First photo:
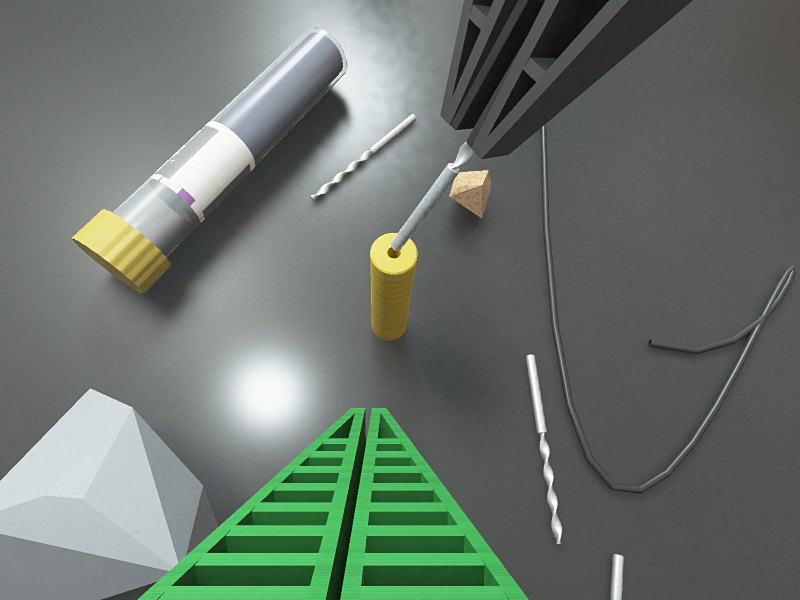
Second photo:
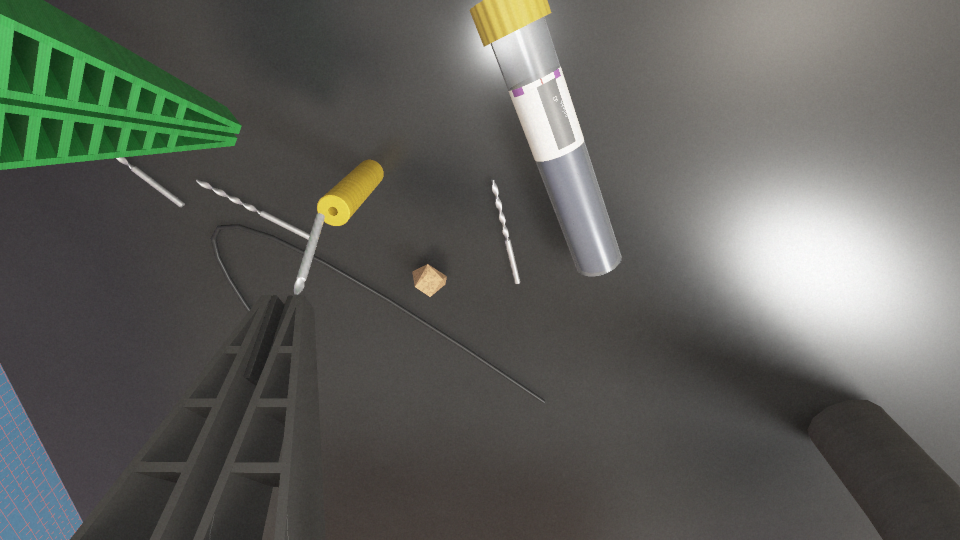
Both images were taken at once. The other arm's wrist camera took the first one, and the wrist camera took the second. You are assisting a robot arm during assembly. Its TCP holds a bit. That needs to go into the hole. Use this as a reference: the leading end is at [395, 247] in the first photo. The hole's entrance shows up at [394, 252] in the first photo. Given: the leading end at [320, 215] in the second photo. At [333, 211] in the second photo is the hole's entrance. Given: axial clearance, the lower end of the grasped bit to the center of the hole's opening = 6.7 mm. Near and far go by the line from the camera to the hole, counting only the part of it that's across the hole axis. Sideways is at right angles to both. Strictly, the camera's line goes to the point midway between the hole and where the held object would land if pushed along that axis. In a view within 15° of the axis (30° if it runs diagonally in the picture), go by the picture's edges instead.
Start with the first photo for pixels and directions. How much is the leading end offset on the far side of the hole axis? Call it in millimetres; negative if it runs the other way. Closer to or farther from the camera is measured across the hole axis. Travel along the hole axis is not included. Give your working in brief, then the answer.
The first photo: leading end at [395, 247], hole at [394, 252]
The second photo: leading end at [320, 215], hole at [333, 211]
Let g be the gap along the axis, d the offset away from the first photo's camera, and s the offset to the right in the first photo
s ≈ 0.3 mm
In the first photo it looks 1.4 mm out along the axis: 0.49 g + 0.87 d = 1.4
In the second photo it looks 4.0 mm out along the axis: 0.5 g - 0.17 d + 0.85 s = 4.0
Solving: g = 6.7 mm, d = -2.2 mm
Answer: -2.2

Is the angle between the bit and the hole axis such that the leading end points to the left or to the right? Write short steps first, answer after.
Leading end at [395, 247]
30 mm back along its center line: [463, 155]
If it were straight, that would be at [400, 171]
The difference has a component of 63.2 px to the right
At about 4.87 px/mm, that's 63.2 / 4.87 = 13.0 mm
Its back end leans asin(13.0 / 30) = 26° that way, so its leading end points to the left
Answer: Left

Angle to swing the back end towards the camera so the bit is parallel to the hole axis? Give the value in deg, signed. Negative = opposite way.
19

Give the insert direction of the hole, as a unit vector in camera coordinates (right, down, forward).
[-0.04, 0.40, 0.91]

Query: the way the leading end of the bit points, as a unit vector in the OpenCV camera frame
[-0.49, 0.58, 0.65]

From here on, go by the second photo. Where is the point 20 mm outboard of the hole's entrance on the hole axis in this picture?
[311, 232]

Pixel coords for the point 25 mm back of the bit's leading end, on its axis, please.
[302, 275]

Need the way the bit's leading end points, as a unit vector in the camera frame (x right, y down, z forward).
[0.06, -0.87, 0.49]

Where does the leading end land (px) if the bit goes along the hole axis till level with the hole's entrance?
[327, 208]

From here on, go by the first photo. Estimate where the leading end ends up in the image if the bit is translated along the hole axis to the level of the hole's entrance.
[394, 259]
